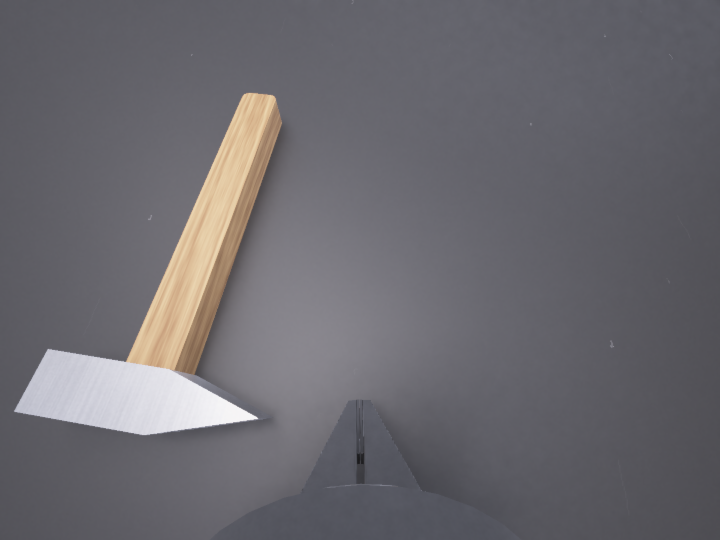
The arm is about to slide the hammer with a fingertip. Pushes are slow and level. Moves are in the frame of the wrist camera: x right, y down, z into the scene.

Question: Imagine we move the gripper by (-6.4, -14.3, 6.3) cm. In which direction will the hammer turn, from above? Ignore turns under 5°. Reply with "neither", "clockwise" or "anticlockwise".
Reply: anticlockwise
